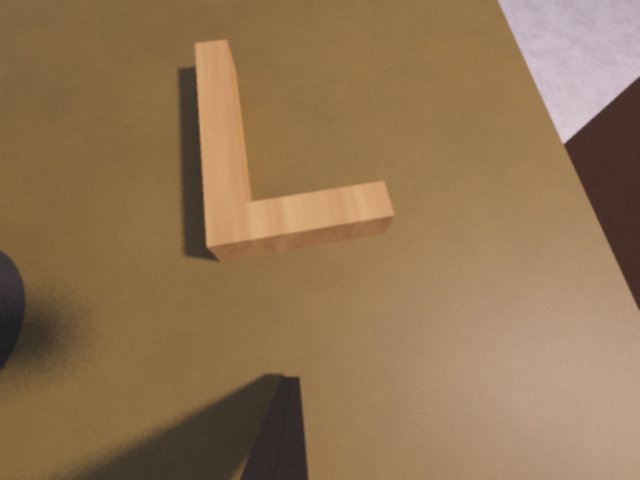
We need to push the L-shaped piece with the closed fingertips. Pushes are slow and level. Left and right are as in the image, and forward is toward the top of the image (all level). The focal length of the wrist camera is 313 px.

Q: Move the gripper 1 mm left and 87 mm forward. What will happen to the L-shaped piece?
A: It slides, and turns counterclockwise by about 10° (seen from above).

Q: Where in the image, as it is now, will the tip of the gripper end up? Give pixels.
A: [294, 191]

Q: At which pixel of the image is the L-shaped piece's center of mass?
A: [254, 166]
